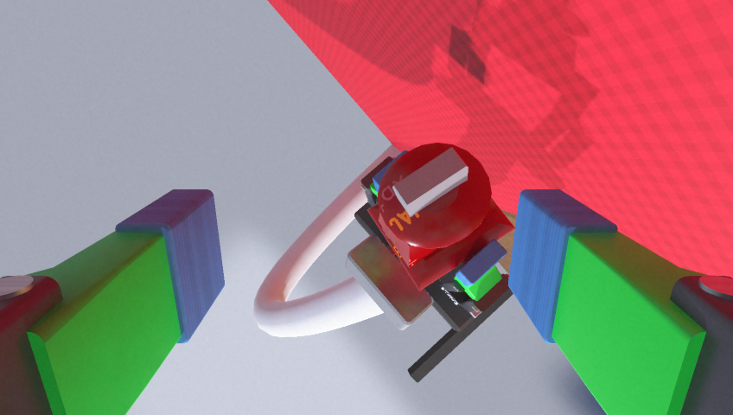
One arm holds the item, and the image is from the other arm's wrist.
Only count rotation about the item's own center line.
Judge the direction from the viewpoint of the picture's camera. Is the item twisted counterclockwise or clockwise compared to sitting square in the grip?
Clockwise
